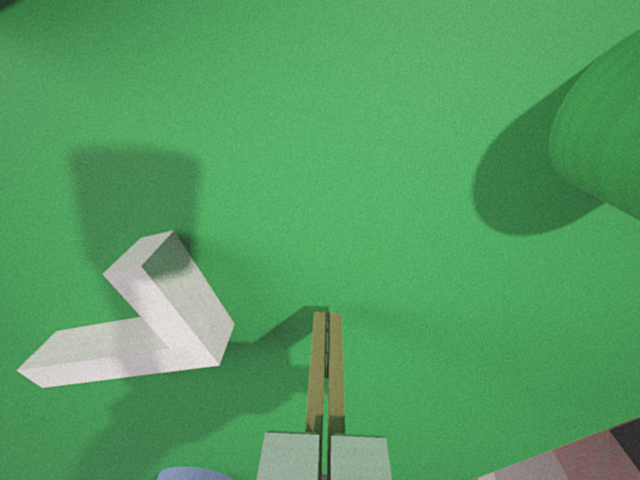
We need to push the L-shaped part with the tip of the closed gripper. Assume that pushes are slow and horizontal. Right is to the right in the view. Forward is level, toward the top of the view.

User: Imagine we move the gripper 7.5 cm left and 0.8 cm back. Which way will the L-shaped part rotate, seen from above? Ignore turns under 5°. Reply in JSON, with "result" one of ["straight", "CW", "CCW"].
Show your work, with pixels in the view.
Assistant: The push goes from [327, 319] to [174, 325].
In the view, it goes mostly left.
The center of mass is at [140, 332]. Projected to the push's height, it's at [144, 327].
The push's line passes through the center of mass.
Pushing left, through the center of mass, slides it with almost no turn.
Answer: {"result": "straight"}

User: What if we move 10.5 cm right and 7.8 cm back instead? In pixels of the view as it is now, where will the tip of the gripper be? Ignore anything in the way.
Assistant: [498, 412]

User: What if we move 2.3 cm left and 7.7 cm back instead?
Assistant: [288, 402]
